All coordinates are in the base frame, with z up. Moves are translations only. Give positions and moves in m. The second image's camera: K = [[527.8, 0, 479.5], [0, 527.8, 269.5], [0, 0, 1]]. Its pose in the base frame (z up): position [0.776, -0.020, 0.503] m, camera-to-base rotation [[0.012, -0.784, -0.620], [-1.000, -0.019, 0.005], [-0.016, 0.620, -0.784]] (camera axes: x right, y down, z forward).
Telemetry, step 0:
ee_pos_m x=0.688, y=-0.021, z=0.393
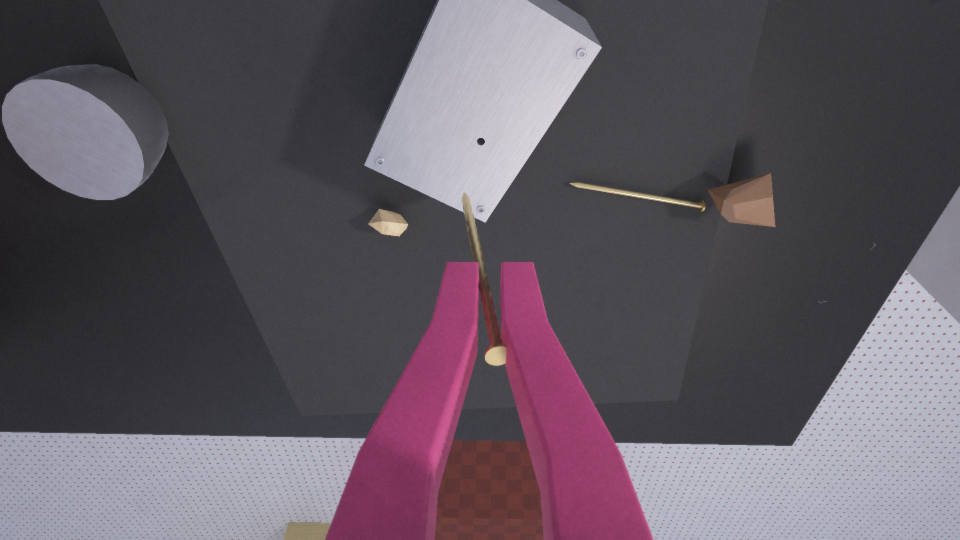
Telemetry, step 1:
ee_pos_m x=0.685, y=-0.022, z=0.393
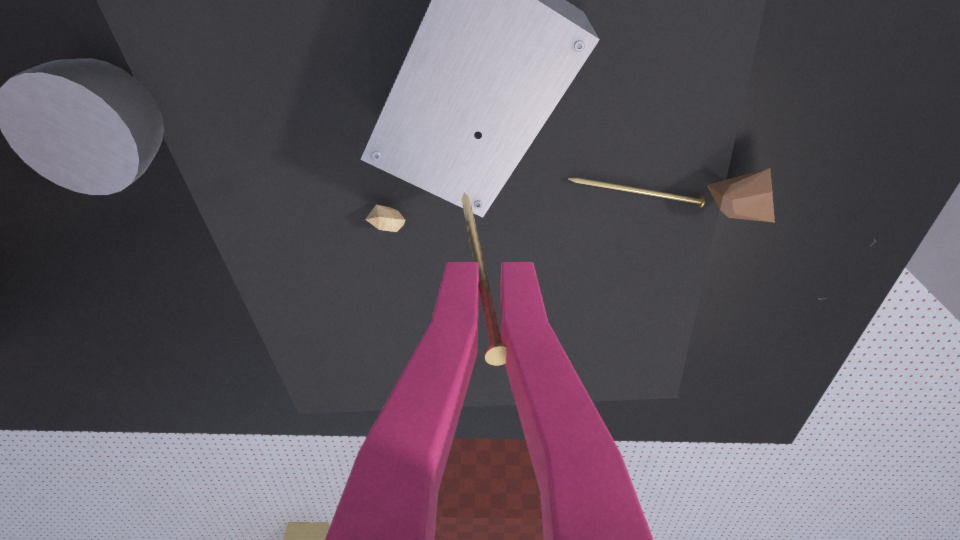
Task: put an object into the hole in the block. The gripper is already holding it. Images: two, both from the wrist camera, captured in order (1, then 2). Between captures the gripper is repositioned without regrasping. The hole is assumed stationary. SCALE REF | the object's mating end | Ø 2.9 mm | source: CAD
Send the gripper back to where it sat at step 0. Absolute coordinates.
x=0.688, y=-0.021, z=0.393
